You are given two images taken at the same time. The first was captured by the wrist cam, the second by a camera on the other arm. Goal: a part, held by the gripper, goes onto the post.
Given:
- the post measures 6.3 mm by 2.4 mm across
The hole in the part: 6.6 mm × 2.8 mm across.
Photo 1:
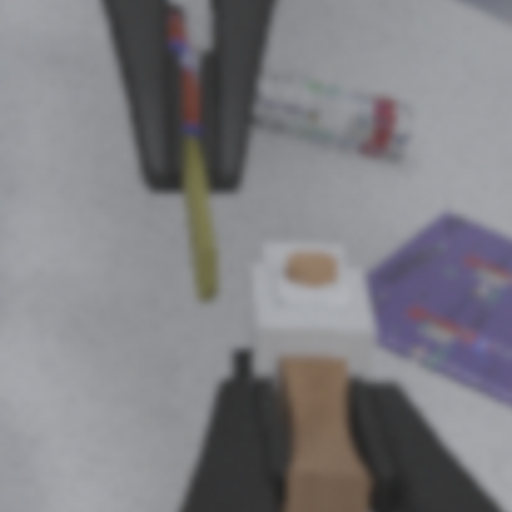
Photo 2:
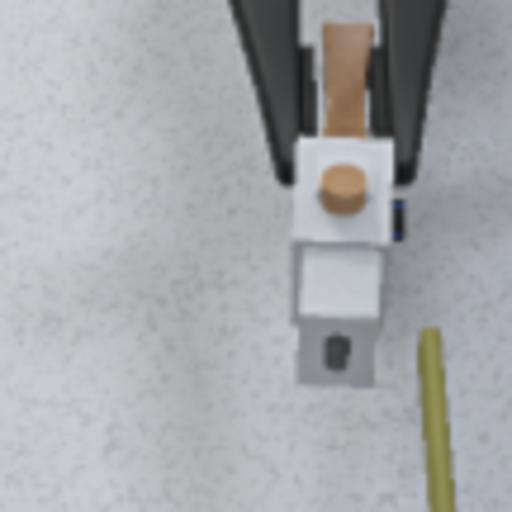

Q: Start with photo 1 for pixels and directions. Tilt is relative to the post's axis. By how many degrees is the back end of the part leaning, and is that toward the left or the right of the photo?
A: 3°, toward the left.

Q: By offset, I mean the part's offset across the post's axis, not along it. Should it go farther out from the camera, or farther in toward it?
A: Farther in toward the camera, 5 mm.

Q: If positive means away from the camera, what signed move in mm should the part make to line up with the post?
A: -5 mm

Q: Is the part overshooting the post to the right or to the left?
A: right
